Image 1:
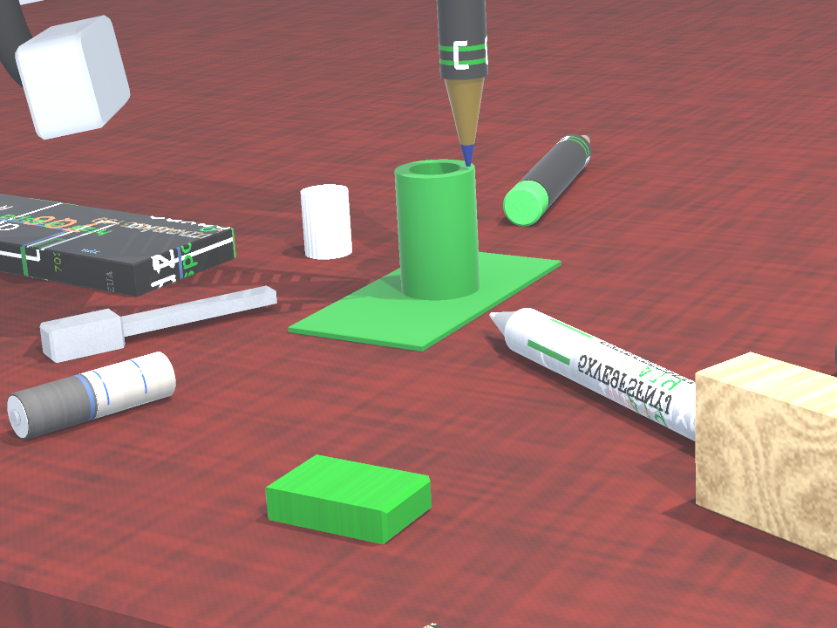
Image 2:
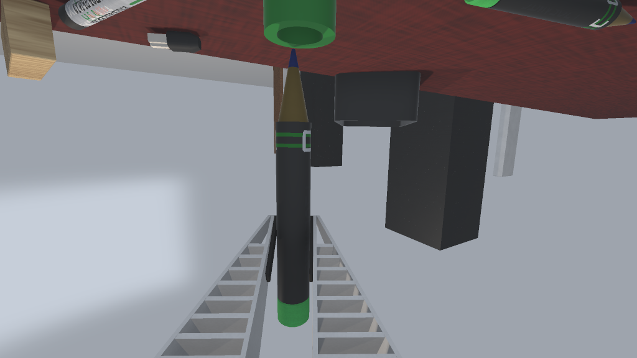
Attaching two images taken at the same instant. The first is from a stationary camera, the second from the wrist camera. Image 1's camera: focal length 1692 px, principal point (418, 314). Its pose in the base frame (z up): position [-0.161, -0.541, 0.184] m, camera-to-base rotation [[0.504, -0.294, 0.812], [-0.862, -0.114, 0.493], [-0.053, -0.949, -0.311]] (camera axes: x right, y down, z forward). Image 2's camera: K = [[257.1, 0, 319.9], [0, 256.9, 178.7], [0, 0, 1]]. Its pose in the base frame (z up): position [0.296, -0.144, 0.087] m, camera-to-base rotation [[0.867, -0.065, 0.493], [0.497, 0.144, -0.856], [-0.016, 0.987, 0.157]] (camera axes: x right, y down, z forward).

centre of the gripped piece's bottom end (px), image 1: (468, 166)
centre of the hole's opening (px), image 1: (434, 168)
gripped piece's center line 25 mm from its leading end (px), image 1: (465, 95)
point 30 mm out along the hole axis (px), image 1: (430, 84)
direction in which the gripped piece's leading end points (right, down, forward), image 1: [0.05, 0.95, 0.31]
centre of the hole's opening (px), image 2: (300, 36)
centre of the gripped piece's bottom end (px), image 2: (293, 49)
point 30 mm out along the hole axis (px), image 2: (299, 113)
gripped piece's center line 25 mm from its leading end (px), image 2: (293, 107)
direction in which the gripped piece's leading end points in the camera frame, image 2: [0.02, -0.99, -0.16]
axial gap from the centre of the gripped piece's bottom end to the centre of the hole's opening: 1.2 mm
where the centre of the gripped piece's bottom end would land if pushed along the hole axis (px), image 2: (293, 46)
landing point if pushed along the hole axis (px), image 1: (468, 169)
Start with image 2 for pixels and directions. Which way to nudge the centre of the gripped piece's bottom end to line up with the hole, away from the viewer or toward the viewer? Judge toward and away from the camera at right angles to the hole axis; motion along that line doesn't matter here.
toward
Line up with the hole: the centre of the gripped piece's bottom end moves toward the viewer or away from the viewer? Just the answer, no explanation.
toward
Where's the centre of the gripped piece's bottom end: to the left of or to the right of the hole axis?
left
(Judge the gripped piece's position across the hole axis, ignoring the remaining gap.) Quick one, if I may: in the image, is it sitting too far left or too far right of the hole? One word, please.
left
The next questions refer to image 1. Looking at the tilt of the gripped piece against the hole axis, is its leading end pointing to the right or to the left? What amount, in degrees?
0°
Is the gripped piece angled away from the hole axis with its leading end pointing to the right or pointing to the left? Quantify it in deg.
0°
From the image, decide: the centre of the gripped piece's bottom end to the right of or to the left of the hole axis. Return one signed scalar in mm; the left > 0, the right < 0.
-11.9
